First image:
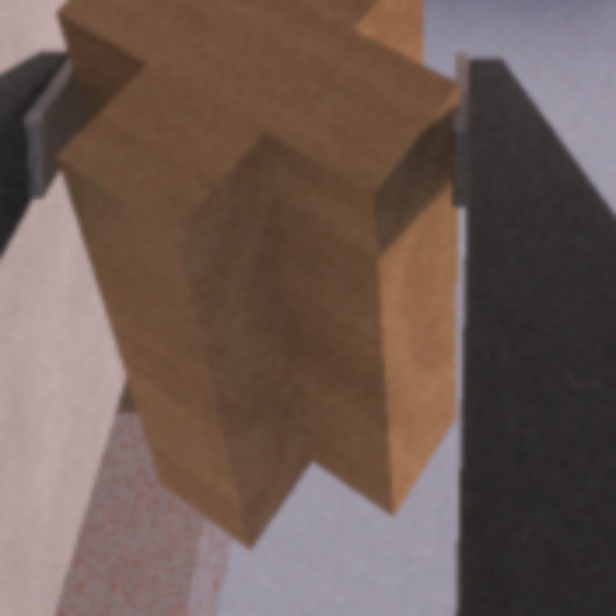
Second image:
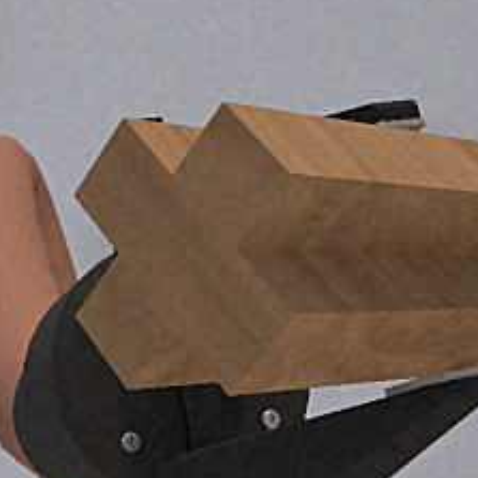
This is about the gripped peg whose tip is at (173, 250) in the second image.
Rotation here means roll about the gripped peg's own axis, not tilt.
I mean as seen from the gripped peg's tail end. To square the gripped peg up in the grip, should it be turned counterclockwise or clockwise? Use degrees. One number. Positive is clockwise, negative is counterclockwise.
-31

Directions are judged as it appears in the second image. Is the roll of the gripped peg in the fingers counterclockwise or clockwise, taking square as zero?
Counterclockwise
